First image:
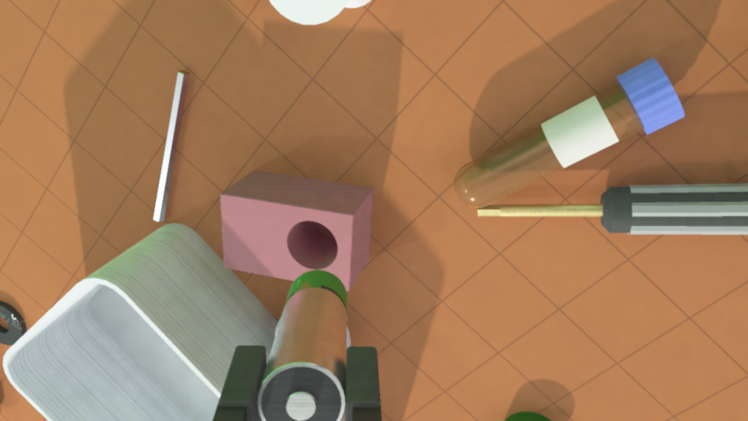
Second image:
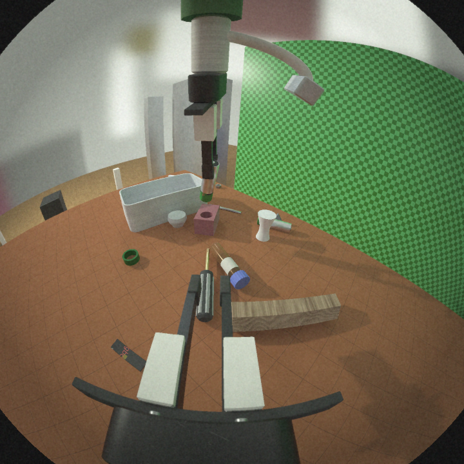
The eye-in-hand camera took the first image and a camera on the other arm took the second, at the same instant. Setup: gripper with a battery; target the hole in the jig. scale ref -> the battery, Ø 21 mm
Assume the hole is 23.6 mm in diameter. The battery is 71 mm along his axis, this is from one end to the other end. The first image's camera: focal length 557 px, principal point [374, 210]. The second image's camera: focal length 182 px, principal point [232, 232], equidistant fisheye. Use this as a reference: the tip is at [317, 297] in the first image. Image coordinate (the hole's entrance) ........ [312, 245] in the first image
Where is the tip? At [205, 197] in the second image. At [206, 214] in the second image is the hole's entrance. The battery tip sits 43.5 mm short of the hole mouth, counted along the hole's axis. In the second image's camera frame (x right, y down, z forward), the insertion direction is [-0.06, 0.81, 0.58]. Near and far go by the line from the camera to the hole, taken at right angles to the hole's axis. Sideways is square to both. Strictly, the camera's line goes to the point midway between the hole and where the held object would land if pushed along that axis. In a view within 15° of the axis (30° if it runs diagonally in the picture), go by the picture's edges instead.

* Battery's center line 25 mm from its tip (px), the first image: [313, 325]
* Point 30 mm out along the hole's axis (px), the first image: [285, 278]
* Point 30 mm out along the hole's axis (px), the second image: [206, 200]
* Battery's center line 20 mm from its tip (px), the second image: [207, 188]
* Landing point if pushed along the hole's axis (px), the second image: [205, 220]
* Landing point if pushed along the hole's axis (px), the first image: [352, 245]
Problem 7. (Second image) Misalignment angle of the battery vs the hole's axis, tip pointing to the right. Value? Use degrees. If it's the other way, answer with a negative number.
-7
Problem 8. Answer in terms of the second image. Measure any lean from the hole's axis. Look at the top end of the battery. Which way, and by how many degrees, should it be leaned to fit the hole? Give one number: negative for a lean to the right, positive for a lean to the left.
+7°
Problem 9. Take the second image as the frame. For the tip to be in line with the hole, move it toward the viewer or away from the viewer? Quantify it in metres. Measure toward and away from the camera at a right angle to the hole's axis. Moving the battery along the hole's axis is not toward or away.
0.0184 m away
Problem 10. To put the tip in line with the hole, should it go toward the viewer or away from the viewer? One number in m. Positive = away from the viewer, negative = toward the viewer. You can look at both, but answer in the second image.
0.0184
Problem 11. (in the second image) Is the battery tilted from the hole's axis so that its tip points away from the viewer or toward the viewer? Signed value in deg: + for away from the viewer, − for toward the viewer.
18
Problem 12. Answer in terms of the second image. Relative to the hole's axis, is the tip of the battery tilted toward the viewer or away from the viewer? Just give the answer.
Away
